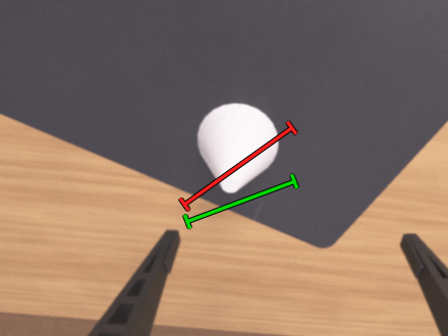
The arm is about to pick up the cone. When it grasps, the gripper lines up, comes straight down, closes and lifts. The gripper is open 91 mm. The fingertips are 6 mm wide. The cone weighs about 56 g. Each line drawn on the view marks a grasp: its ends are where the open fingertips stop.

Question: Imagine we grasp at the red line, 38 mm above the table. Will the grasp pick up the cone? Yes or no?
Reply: Yes
